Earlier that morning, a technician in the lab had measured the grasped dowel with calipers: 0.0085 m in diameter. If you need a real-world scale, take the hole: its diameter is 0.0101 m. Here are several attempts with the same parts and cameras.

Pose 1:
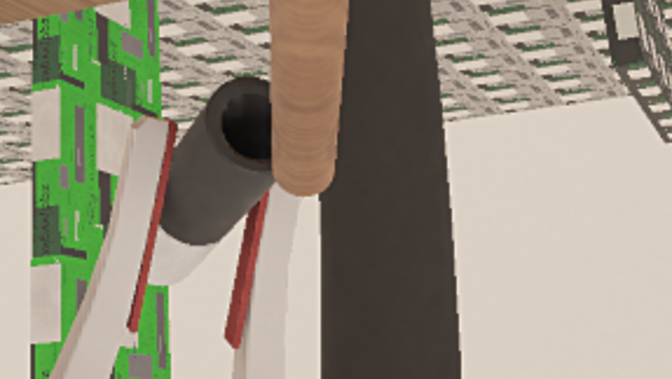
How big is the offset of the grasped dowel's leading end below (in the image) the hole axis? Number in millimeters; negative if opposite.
8
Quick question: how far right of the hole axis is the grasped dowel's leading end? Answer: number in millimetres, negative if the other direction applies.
5
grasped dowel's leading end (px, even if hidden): (303, 170)
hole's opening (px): (256, 123)
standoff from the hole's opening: 3 mm

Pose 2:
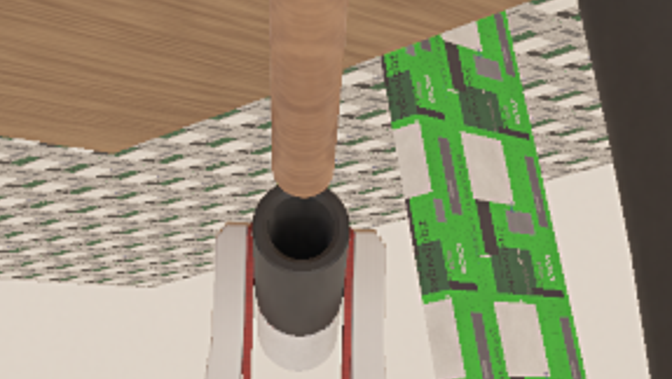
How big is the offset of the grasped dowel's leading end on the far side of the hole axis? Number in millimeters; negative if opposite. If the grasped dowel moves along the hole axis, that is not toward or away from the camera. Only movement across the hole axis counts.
0
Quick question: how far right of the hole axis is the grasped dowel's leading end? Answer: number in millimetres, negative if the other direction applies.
0
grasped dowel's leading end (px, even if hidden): (302, 170)
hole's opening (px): (301, 225)
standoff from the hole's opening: 22 mm

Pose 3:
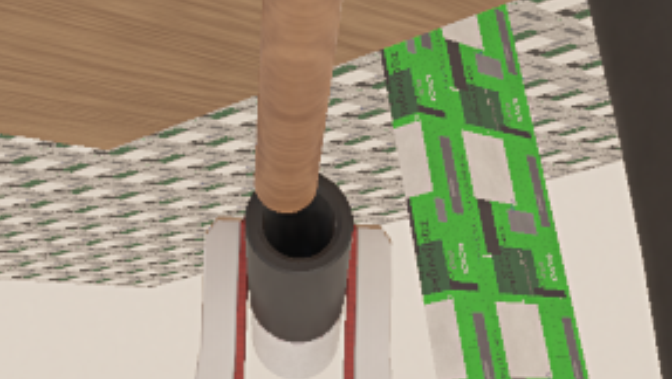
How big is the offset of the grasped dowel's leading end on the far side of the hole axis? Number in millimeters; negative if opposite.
4
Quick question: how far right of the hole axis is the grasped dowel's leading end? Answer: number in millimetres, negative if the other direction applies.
-2
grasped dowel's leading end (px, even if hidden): (285, 186)
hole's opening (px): (298, 220)
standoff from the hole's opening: 3 mm

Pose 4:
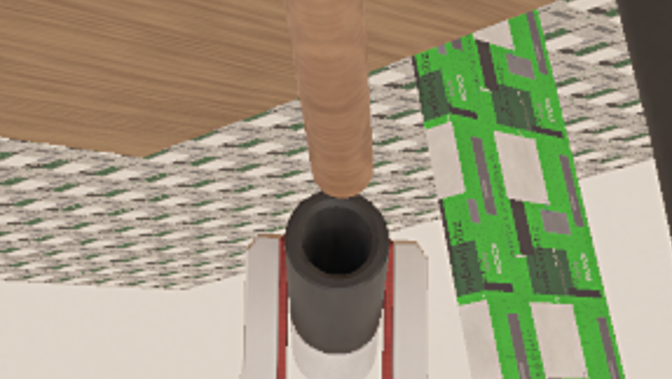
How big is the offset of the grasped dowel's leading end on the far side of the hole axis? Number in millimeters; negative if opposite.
6
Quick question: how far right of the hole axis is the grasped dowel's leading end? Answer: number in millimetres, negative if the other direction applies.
0
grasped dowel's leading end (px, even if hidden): (342, 170)
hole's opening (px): (337, 238)
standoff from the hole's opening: 11 mm

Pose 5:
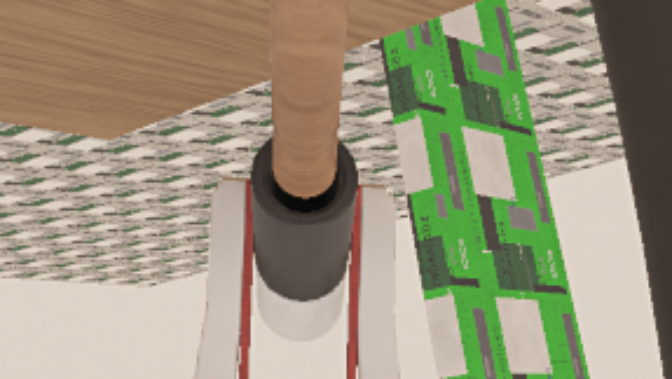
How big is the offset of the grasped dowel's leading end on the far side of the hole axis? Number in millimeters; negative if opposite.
0
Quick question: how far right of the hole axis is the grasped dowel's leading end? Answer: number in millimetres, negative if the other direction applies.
0
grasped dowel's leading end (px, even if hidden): (304, 170)
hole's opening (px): (304, 175)
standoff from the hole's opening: 2 mm

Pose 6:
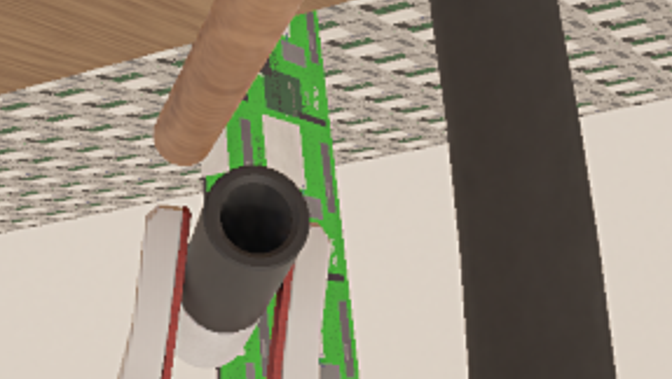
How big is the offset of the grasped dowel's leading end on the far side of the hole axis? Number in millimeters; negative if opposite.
5
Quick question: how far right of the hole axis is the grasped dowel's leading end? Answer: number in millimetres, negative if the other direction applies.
-13
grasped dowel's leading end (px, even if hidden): (181, 138)
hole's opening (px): (257, 215)
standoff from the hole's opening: 2 mm

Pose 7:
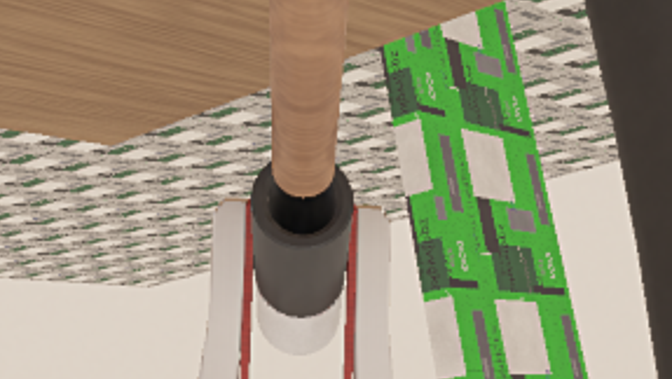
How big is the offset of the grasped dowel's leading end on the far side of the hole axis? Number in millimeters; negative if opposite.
0
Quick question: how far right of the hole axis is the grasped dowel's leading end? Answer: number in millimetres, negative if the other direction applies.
0
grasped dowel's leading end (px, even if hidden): (303, 170)
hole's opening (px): (302, 198)
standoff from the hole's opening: 11 mm

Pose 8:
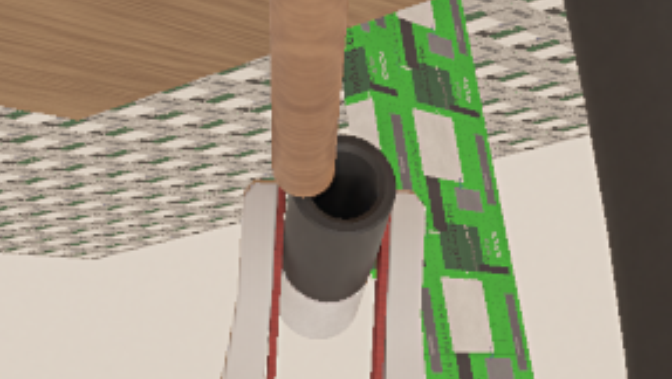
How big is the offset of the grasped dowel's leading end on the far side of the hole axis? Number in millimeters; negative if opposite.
-2
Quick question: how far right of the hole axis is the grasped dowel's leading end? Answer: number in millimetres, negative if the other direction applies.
-6
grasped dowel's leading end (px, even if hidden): (303, 170)
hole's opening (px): (343, 182)
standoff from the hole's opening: 5 mm
